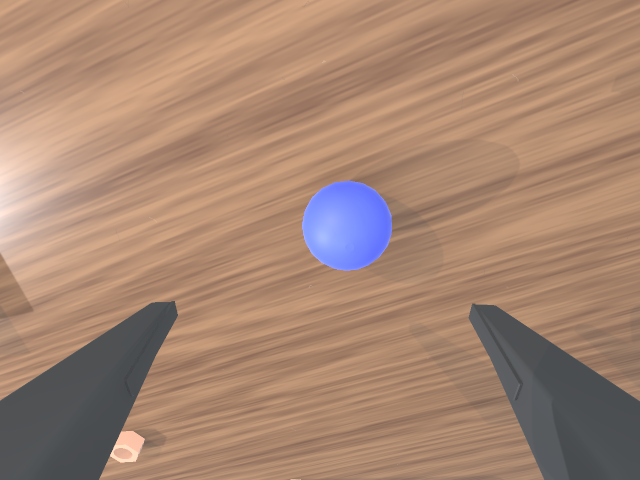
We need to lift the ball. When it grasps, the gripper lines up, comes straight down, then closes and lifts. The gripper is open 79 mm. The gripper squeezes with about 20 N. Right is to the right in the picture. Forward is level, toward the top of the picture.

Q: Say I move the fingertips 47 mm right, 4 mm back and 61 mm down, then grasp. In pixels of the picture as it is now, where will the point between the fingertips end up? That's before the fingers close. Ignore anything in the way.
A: [433, 225]

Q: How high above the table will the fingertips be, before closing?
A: 20 mm

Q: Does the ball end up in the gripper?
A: No

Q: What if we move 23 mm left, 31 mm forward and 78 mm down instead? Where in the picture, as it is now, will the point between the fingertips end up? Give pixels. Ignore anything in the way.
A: [270, 131]

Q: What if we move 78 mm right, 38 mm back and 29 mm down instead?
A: [523, 341]
